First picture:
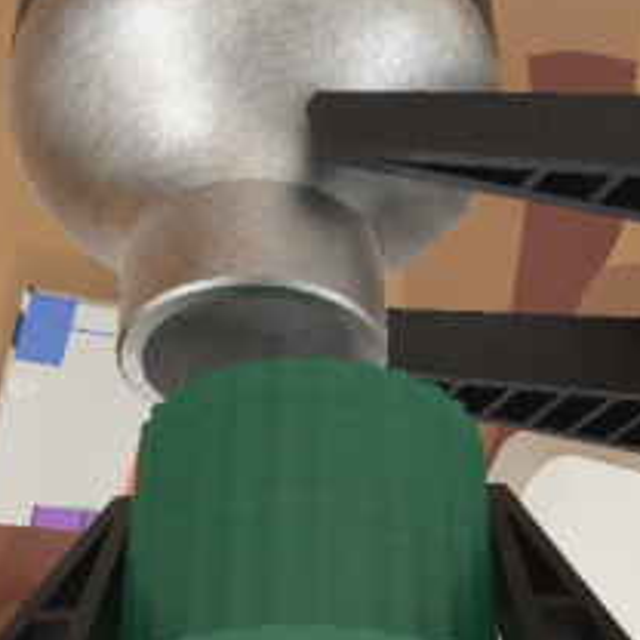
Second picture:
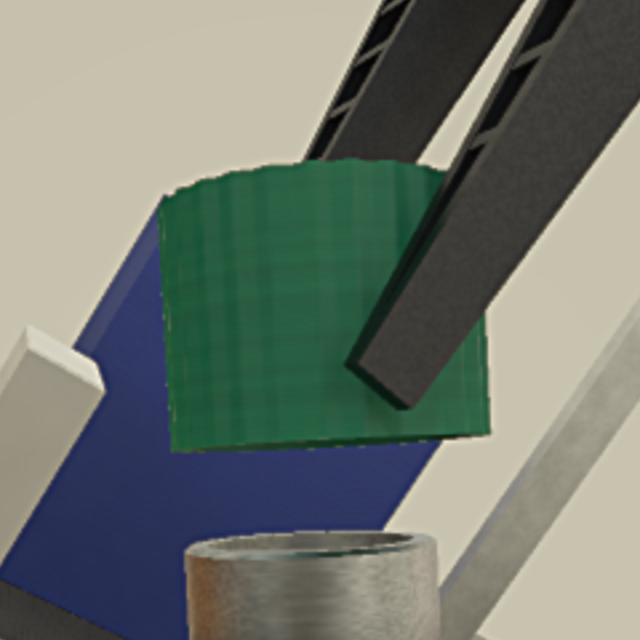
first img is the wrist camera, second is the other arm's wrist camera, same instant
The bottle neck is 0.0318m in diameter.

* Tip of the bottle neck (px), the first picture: (252, 364)
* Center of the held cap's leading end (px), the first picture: (310, 453)
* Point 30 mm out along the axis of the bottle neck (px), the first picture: (249, 604)
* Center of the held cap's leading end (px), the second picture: (331, 443)
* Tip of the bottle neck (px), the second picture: (311, 540)
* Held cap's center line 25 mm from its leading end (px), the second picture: (320, 233)
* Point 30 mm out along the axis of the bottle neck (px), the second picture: (301, 300)
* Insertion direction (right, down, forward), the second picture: [0.04, 1.00, 0.08]
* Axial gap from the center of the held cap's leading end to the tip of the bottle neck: 12 mm
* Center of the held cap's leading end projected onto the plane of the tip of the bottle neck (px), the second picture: (335, 544)
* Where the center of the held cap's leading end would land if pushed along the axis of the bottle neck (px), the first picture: (308, 364)
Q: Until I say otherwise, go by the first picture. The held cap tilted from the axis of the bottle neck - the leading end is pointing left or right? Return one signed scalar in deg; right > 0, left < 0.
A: 2
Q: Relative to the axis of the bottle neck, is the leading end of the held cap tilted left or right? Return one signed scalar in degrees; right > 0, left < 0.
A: 2
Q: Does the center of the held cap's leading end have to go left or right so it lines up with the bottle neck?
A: Left
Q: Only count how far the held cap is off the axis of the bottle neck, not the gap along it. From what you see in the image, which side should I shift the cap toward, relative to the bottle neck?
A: The left
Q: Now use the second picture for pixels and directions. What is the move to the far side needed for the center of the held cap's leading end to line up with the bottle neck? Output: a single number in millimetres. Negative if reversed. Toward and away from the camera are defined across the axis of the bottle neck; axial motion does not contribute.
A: 6
